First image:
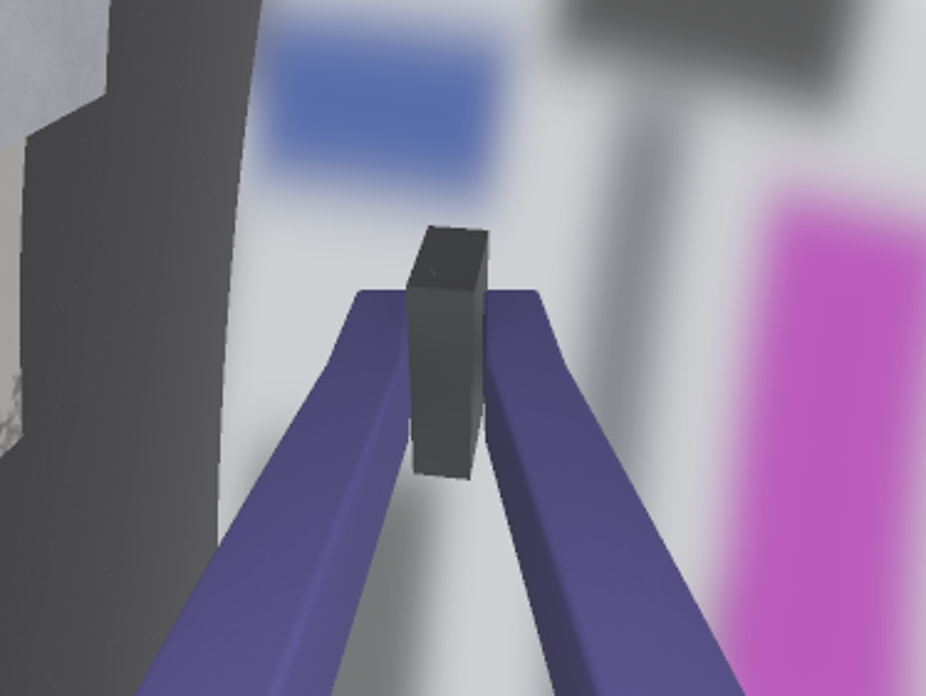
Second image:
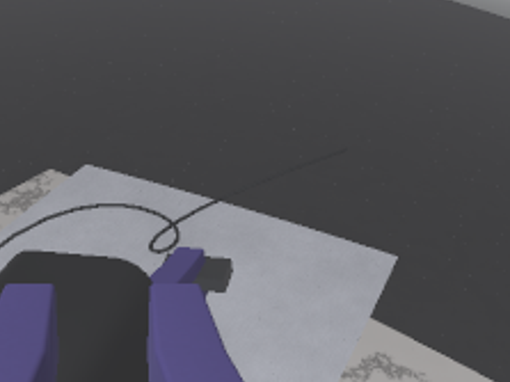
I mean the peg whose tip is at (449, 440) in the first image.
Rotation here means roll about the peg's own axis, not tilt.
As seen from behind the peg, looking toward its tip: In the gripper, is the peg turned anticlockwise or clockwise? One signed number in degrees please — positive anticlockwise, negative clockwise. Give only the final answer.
-8

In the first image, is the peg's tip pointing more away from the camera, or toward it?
away
